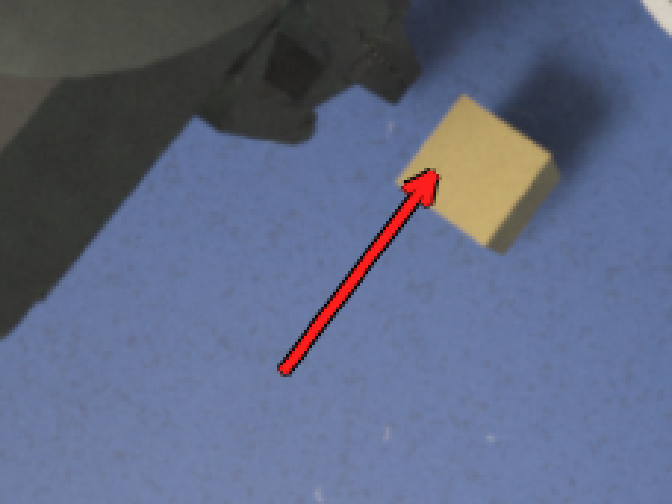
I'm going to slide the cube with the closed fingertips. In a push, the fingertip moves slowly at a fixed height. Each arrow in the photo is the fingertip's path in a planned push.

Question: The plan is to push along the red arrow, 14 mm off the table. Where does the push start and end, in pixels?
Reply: From (284, 370) to (431, 176)

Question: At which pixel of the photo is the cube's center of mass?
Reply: (483, 179)

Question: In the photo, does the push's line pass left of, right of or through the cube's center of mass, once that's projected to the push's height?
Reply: Left of it

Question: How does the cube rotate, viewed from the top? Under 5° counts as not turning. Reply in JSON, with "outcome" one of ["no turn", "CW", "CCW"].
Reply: {"outcome": "CW"}
